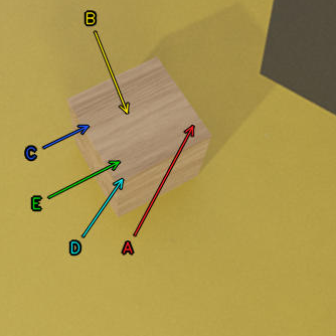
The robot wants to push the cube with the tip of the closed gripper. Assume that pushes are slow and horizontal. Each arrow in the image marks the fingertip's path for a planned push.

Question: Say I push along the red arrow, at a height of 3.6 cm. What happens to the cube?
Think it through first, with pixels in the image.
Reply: The push goes from (134, 235) to (192, 126).
In the image, it goes mostly up.
The center of mass is at (136, 140). Projected to the push's height, it's at (137, 130).
The push's line passes right of the center of mass.
Pushing up, right of the center of mass, turns it counterclockwise.
Answer: It slides, and turns counterclockwise by about 30° (seen from above).
